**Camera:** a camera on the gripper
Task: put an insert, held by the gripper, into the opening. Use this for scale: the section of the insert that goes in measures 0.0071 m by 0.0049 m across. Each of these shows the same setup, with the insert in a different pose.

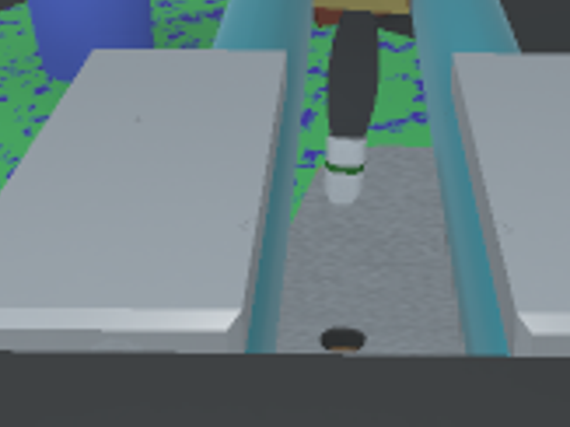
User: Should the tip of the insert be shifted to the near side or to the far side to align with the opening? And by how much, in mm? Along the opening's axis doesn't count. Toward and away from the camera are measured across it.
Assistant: Near side, 8.0 mm
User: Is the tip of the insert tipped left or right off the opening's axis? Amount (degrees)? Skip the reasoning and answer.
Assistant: Left, 8.8°
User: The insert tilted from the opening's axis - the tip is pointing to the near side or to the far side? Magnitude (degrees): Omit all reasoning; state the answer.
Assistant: Near side, 2.6°
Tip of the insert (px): [341, 200]
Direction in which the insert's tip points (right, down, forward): [-0.09, 0.96, 0.27]

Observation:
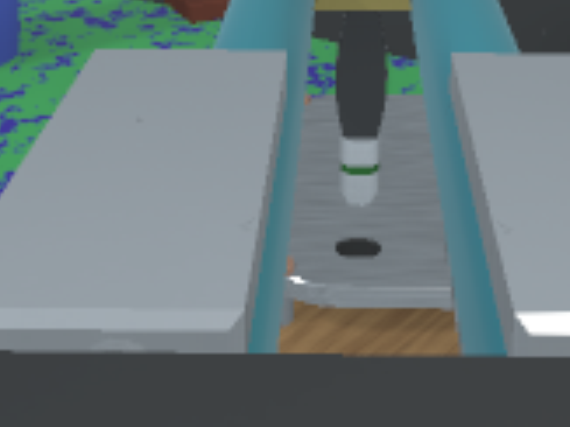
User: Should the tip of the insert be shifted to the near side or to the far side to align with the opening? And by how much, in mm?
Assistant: 0.0 mm
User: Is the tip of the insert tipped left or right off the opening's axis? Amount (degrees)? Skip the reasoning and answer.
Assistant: 0.0°
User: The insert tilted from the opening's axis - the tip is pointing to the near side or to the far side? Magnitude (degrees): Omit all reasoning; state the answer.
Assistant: 0.0°
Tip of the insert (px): [359, 201]
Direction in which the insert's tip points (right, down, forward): [-0.02, 0.96, 0.27]

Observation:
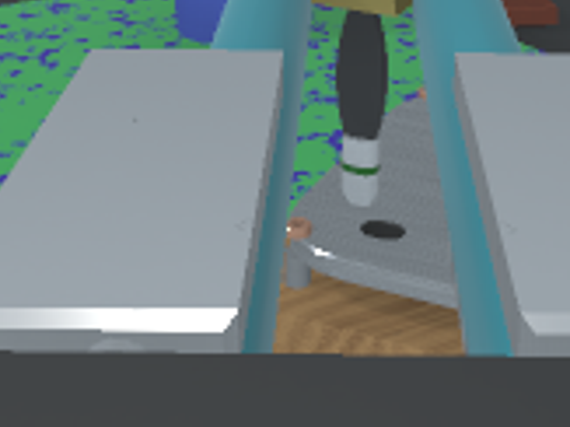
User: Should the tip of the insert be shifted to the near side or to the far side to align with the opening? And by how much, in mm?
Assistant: Far side, 2.0 mm
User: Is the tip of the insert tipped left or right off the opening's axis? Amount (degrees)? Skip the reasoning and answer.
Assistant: Left, 0.3°
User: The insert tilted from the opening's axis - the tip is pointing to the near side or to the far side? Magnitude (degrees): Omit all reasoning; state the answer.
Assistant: Far side, 1.4°
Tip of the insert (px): [359, 201]
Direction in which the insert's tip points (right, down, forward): [-0.02, 0.96, 0.27]

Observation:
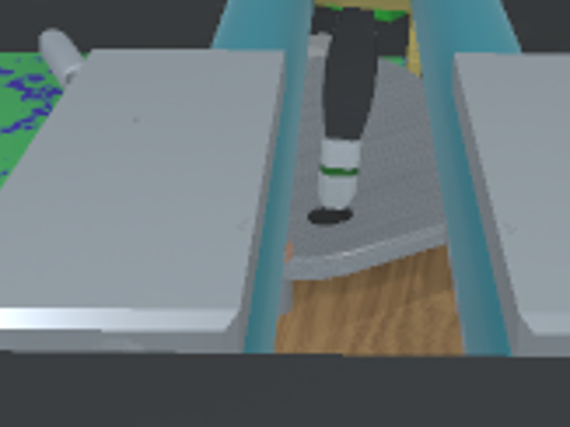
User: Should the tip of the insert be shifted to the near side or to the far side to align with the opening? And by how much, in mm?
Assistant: Far side, 1.4 mm
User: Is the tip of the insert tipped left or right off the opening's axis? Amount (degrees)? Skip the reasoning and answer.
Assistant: Left, 5.8°
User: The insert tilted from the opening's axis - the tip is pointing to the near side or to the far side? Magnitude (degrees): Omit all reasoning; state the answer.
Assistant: Near side, 3.2°
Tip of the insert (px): [334, 205]
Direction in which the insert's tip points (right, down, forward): [-0.11, 0.97, 0.21]

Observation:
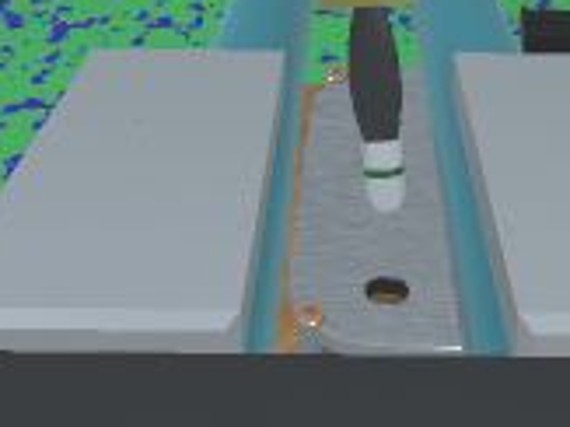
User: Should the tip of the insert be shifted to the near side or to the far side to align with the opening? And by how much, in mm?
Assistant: Far side, 1.4 mm
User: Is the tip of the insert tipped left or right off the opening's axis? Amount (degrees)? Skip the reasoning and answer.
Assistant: Right, 6.5°
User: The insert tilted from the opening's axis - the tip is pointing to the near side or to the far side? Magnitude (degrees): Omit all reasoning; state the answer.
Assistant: Near side, 19.5°
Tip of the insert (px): [387, 207]
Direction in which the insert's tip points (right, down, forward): [0.10, 0.98, 0.19]

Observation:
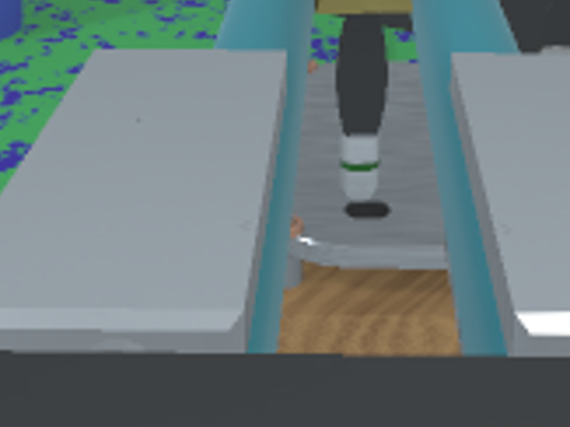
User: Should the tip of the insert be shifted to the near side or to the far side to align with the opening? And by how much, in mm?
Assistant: Near side, 1.3 mm
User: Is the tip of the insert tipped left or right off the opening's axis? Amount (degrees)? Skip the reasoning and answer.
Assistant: 0.0°
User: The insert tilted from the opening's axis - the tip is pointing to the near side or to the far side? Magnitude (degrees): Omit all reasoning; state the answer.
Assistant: Far side, 2.4°
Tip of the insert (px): [359, 196]
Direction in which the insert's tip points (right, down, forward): [-0.01, 0.95, 0.32]
